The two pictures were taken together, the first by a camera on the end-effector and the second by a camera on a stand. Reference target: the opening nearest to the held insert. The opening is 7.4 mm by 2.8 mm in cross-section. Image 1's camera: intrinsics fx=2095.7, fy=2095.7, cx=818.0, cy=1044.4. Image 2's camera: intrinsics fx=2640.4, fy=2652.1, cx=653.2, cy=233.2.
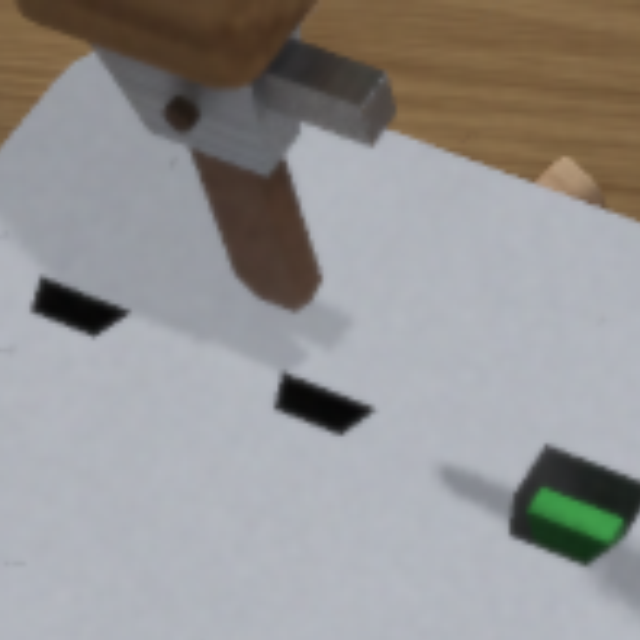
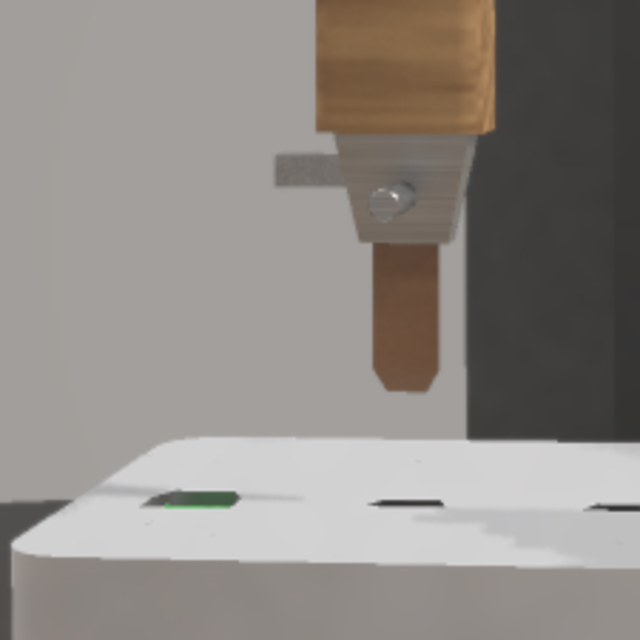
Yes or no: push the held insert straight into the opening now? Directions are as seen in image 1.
Yes. It's lined up and straight, so push it straight in.
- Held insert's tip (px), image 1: (281, 299)
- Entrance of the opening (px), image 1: (318, 406)
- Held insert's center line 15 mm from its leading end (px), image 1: (220, 118)
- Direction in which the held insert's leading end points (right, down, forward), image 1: [0.01, 0.39, 0.92]
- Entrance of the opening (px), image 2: (408, 503)
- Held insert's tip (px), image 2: (408, 391)
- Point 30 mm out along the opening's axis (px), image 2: (405, 182)
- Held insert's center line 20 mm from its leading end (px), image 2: (407, 176)
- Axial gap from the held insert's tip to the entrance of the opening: 10.6 mm
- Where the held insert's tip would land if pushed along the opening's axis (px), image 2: (409, 503)
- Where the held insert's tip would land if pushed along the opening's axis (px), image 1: (317, 405)
